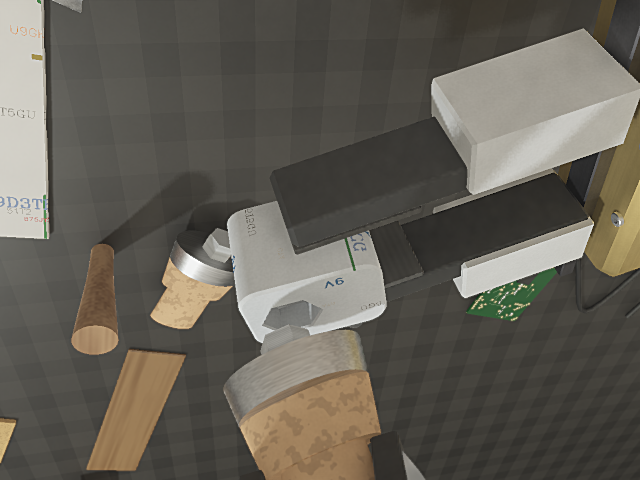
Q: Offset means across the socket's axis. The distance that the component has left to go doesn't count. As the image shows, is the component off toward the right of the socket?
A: No
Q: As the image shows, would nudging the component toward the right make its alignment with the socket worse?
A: No
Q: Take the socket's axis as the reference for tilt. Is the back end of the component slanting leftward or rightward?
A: It slants rightward.
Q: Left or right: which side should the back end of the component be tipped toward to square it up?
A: Left
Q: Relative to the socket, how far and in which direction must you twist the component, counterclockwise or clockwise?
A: Twist it 6° clockwise.
